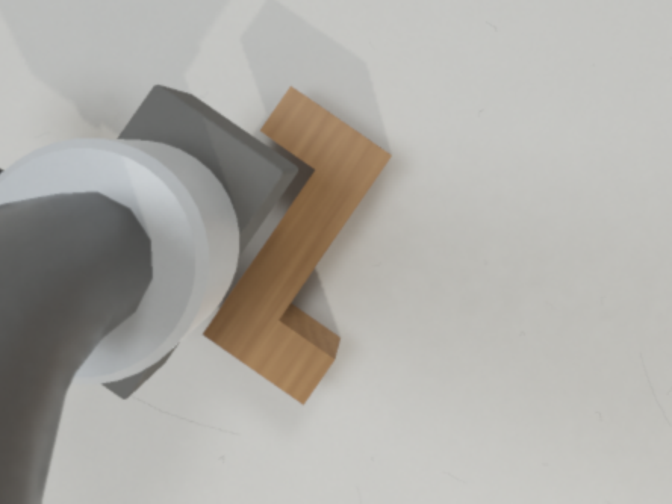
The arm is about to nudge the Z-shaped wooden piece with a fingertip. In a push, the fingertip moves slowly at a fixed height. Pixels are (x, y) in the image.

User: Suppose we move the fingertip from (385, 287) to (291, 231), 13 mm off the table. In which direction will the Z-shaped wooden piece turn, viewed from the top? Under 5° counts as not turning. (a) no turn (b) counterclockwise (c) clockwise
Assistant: a
